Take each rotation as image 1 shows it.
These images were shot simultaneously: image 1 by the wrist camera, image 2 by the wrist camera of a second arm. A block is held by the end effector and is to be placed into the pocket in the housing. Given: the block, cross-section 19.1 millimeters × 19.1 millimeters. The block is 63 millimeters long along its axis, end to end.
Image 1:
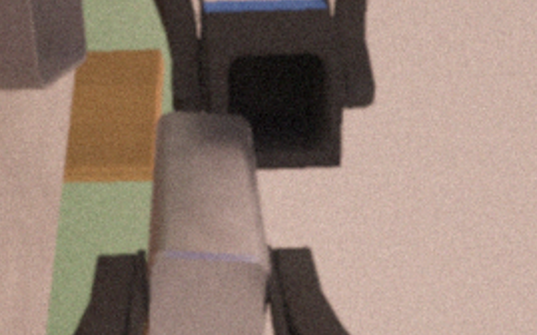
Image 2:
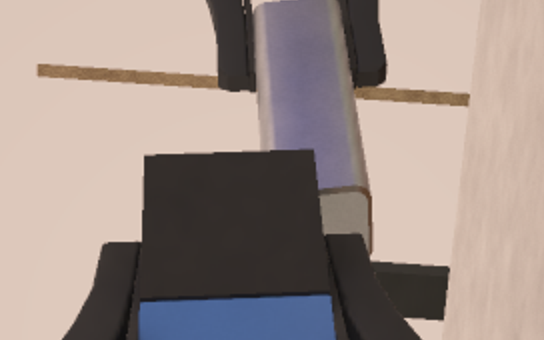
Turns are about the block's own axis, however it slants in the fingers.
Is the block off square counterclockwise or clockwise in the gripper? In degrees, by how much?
clockwise, 6°

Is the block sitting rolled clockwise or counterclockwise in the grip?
clockwise
